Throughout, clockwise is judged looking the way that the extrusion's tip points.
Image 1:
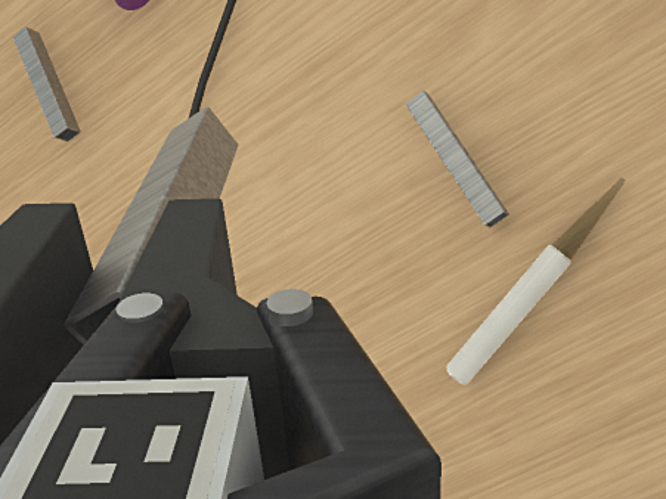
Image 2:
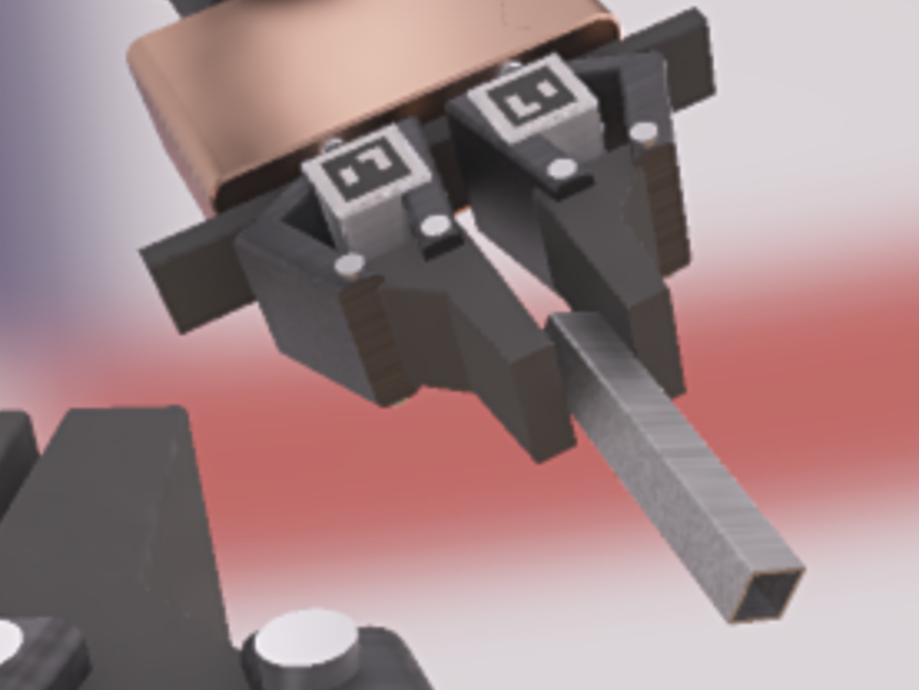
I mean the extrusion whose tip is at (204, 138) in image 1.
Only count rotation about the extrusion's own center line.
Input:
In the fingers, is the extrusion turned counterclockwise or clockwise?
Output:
Counterclockwise
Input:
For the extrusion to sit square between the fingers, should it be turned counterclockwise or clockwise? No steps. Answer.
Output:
Clockwise
